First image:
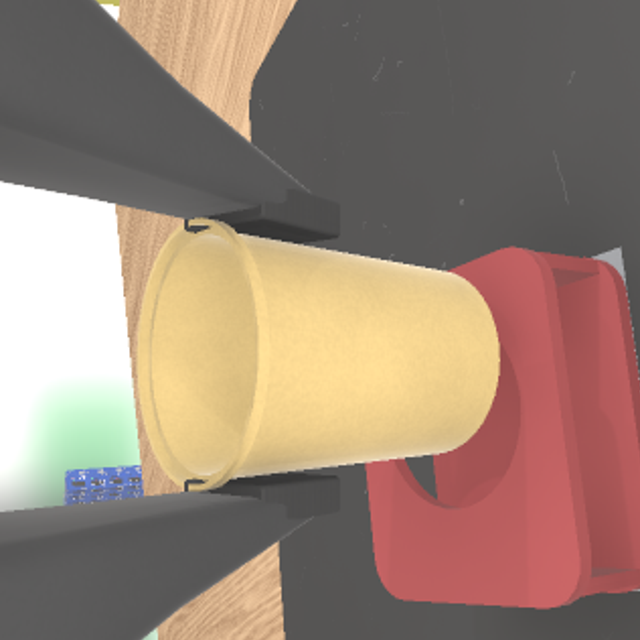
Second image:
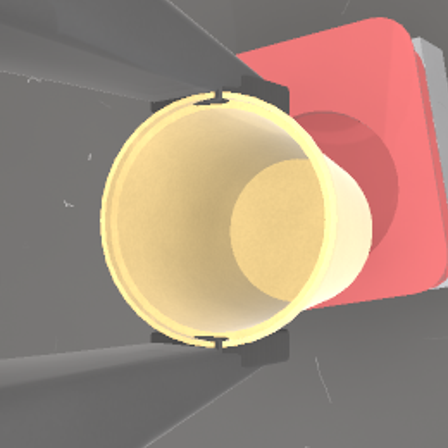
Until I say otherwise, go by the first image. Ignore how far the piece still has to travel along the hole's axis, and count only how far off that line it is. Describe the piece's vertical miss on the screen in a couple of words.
Too far up
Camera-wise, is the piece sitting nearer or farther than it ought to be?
nearer
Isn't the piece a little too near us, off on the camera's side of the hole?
Yes
